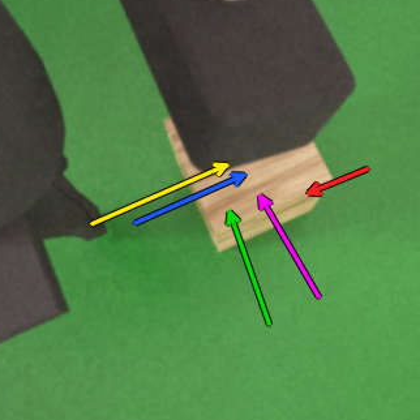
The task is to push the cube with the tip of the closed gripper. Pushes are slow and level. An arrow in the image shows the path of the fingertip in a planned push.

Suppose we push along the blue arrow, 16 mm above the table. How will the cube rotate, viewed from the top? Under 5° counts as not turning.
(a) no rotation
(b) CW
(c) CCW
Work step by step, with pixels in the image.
The push goes from (135, 222) to (243, 175).
In the image, it goes mostly right.
The center of mass is at (245, 170). Projected to the push's height, it's at (244, 175).
The push's line passes through the center of mass.
Pushing right, through the center of mass, slides it with almost no turn.
Answer: a
